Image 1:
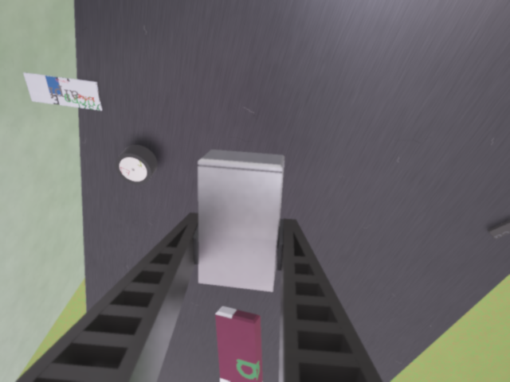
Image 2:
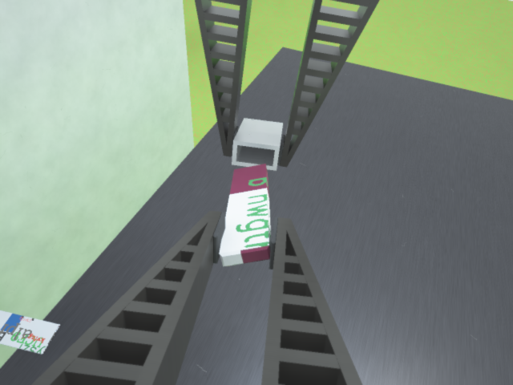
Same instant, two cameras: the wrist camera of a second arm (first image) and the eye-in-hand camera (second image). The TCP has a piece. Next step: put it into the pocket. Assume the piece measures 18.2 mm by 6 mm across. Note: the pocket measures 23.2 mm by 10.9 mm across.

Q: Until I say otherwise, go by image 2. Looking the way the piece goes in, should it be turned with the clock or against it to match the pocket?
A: With it

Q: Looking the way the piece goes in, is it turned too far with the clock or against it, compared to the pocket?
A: Against it

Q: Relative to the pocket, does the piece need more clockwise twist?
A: Yes.

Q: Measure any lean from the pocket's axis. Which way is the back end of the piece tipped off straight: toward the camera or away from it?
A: The back end is tipped toward the camera.

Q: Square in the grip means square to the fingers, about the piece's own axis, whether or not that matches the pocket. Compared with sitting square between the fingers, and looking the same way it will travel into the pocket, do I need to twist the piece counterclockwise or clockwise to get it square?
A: clockwise

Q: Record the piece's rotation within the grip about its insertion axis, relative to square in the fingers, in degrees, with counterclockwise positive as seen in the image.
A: +14°

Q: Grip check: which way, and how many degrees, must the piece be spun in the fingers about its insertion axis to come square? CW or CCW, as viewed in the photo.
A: CW 14°

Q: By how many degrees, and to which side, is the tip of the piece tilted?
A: 5° to the left

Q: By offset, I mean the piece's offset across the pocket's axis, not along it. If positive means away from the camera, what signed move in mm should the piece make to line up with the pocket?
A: -1 mm

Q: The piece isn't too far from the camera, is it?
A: Yes, it is.

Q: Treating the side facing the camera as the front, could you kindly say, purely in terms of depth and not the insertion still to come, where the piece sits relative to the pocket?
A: Behind it
